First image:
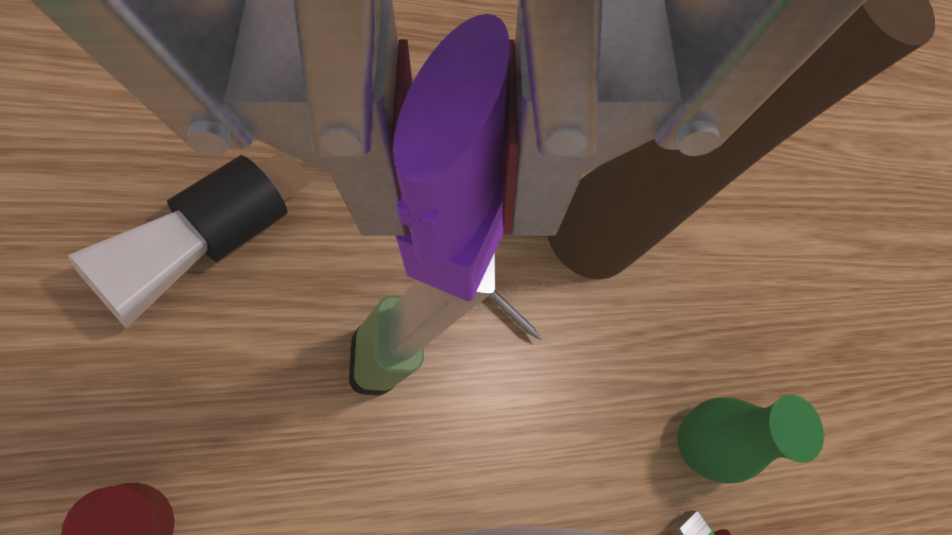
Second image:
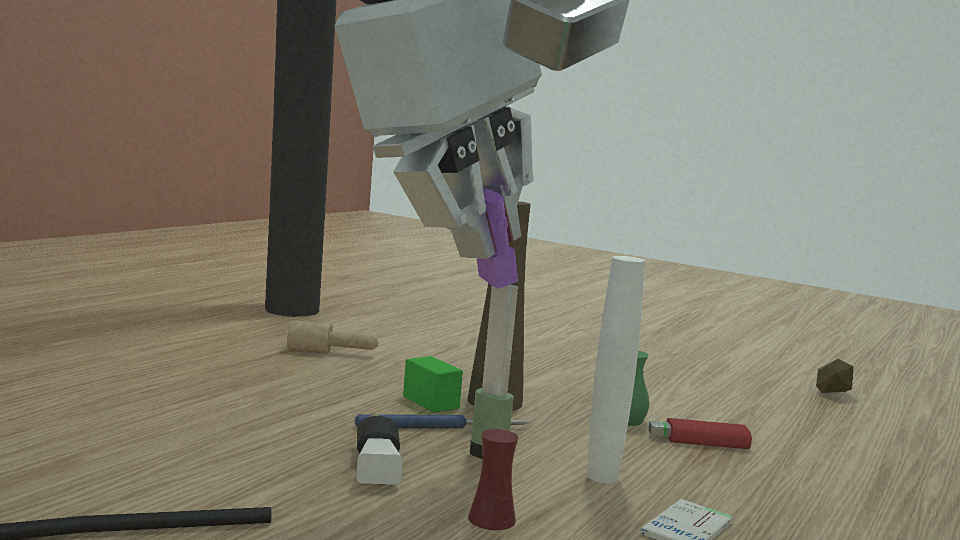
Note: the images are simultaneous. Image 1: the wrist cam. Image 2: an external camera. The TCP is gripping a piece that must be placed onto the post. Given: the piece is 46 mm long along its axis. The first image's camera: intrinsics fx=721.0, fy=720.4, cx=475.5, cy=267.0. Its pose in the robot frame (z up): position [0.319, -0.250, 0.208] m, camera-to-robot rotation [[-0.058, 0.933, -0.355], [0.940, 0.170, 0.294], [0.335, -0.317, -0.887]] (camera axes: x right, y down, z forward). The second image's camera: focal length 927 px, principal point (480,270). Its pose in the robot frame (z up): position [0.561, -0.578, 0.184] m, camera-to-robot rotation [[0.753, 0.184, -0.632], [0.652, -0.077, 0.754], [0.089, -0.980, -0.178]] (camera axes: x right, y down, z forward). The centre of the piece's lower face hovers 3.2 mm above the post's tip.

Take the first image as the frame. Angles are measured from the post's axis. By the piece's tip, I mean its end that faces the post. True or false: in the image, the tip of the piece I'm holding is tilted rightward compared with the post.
True
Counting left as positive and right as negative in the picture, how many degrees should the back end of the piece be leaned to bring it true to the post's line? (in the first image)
-20°
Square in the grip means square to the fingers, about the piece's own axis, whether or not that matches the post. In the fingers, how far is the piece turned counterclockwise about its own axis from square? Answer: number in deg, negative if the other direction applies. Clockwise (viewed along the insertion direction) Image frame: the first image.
-24
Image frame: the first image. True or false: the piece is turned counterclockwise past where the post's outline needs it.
False
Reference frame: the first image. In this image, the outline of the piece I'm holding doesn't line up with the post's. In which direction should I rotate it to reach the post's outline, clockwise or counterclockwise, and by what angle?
Counterclockwise, 24°.
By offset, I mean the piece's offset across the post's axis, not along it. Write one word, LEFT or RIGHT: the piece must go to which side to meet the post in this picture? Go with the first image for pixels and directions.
RIGHT
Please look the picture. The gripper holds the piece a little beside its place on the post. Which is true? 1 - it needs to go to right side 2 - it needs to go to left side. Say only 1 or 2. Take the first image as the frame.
1
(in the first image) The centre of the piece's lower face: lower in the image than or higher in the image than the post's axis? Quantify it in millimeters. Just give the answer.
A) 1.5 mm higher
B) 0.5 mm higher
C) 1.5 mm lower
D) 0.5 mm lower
A
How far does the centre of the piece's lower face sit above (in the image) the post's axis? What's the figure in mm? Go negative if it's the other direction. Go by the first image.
1.5
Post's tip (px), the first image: (478,257)
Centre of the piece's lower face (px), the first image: (460,240)
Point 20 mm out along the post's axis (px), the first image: (521,215)
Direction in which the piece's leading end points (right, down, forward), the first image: [0.00, 0.33, 0.94]
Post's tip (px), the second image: (505,284)
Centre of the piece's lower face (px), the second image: (498,278)
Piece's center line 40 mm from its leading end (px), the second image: (489,206)
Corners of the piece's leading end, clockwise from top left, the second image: (478,276), (499,268), (518,281), (497,289)
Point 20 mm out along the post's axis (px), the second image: (508,246)
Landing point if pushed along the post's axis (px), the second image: (497,285)
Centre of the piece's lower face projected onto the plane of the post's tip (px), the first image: (455,247)
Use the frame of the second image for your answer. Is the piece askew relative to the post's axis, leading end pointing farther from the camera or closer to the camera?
Farther
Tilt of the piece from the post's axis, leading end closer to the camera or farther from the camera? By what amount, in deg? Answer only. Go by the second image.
Farther, 16 degrees
